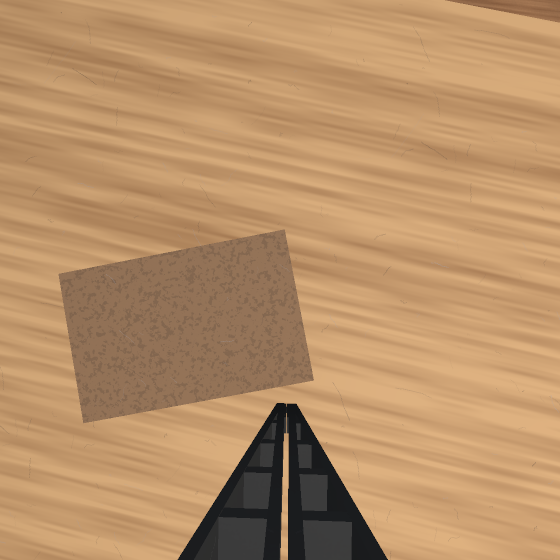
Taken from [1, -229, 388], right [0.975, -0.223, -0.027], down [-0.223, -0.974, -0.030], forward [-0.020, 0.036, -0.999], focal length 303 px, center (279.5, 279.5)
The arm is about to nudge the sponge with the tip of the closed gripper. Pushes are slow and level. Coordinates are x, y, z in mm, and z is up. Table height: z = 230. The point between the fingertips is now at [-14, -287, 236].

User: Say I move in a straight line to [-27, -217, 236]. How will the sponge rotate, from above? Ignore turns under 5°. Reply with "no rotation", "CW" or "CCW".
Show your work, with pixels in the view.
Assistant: The push goes from [286, 410] to [230, 278].
In the view, it goes mostly up.
The center of mass is at [194, 322]. Projected to the push's height, it's at [199, 320].
The push's line passes right of the center of mass.
Pushing up, right of the center of mass, turns it counterclockwise.
Answer: CCW

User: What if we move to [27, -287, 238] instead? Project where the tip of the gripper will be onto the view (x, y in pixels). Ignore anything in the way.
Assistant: [368, 393]
